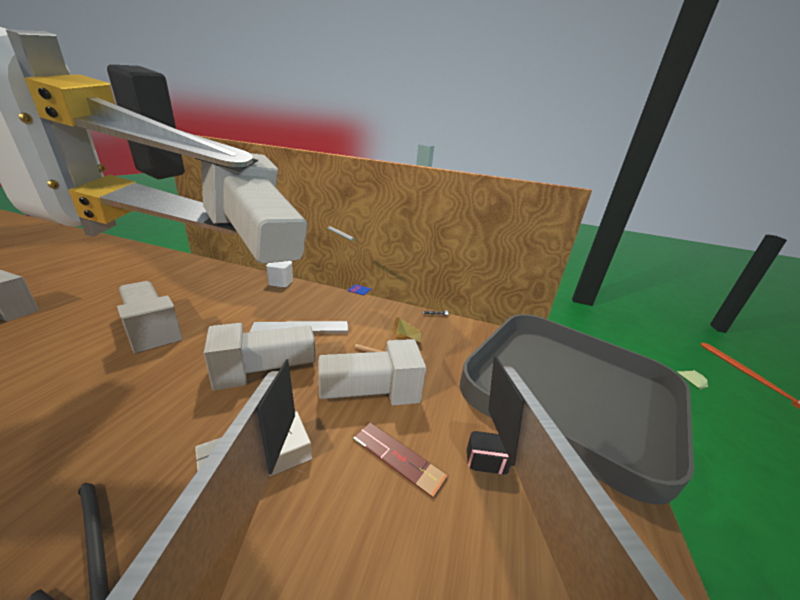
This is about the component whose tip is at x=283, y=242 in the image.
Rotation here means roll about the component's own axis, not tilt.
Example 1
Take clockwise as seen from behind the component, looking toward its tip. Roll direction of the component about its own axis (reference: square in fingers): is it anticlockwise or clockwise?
anticlockwise
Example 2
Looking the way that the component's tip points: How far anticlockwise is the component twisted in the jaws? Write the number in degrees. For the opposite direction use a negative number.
+4
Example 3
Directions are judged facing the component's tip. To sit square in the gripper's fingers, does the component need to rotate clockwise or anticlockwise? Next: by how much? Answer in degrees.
anticlockwise, 4°
